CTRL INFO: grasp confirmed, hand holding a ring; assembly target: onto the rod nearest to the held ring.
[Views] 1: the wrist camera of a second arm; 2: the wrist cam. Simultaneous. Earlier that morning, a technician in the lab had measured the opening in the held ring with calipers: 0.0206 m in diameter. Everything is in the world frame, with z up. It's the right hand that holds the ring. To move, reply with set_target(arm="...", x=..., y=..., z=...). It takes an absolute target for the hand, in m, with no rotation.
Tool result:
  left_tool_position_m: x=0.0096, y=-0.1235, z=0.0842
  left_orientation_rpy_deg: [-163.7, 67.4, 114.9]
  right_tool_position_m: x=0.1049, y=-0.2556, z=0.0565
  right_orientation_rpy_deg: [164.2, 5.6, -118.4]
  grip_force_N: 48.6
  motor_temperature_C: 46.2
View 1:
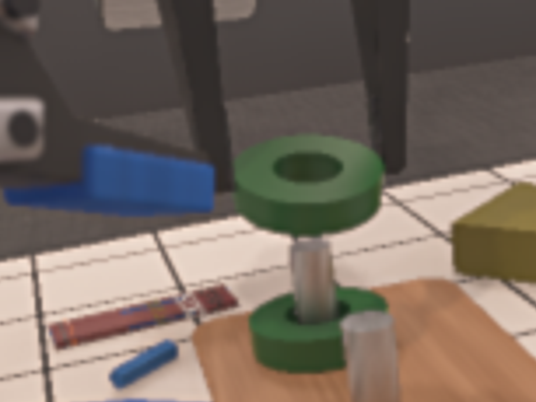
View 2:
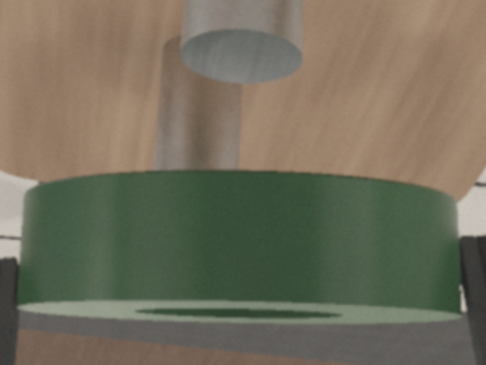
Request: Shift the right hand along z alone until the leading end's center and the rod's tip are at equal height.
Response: set_target(arm="right", x=0.1049, y=-0.2556, z=0.0420)
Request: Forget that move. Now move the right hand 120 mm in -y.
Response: set_target(arm="right", x=0.1049, y=-0.3756, z=0.0565)
